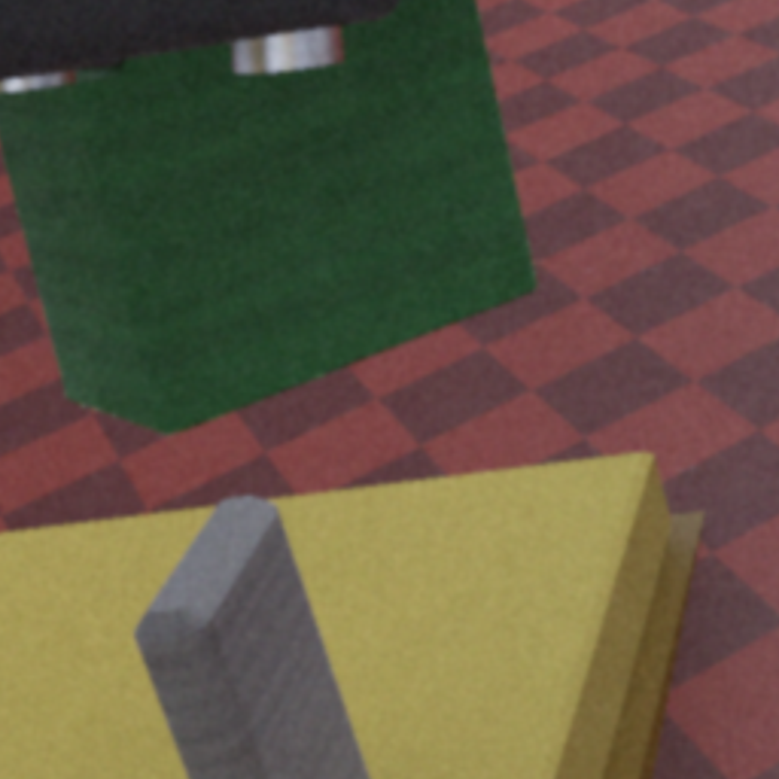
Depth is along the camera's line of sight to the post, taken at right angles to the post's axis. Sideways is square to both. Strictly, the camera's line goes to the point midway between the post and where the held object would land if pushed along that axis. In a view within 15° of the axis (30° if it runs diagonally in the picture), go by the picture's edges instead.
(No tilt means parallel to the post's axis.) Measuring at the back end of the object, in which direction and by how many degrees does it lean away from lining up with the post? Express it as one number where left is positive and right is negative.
-5°
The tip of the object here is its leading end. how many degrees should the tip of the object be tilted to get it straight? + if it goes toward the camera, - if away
-8°
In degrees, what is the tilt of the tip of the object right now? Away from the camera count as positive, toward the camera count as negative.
-8°
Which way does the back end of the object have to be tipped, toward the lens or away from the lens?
Toward the lens
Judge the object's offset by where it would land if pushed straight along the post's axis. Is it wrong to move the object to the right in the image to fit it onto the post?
Yes
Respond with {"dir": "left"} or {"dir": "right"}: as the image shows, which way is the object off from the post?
{"dir": "right"}
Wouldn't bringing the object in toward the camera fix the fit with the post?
No
